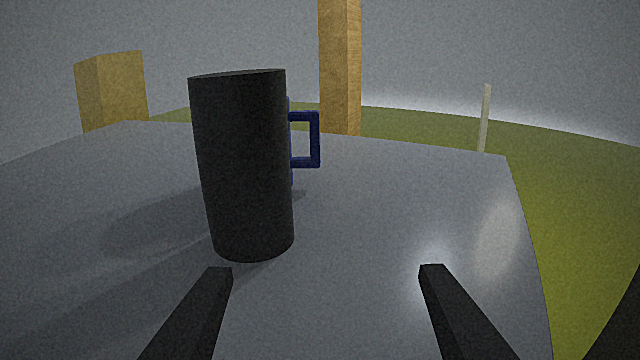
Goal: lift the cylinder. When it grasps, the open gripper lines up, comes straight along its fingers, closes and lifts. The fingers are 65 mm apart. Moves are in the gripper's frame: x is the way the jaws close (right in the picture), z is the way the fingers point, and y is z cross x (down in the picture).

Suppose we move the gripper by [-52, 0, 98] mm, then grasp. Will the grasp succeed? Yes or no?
Yes

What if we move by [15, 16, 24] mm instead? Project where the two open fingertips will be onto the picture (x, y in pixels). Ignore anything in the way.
[285, 267] and [433, 262]

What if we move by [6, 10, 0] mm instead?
[254, 295] and [431, 290]
